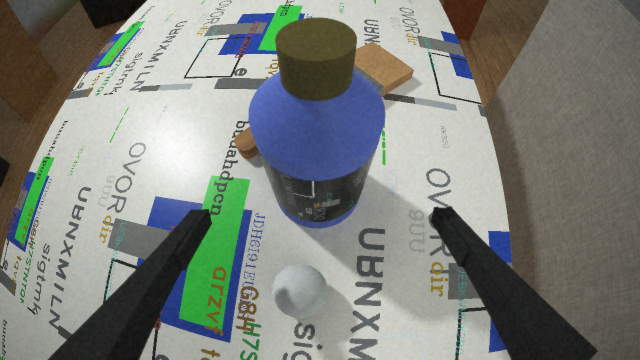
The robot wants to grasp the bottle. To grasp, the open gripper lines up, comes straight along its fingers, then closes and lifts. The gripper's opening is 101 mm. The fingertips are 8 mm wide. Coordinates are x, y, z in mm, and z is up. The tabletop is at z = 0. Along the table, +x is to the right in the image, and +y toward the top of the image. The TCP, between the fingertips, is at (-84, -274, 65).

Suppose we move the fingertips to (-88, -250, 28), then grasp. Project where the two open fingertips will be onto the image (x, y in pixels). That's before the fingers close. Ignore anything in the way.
(231, 199) and (396, 198)

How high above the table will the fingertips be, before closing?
28 mm

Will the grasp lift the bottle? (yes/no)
no
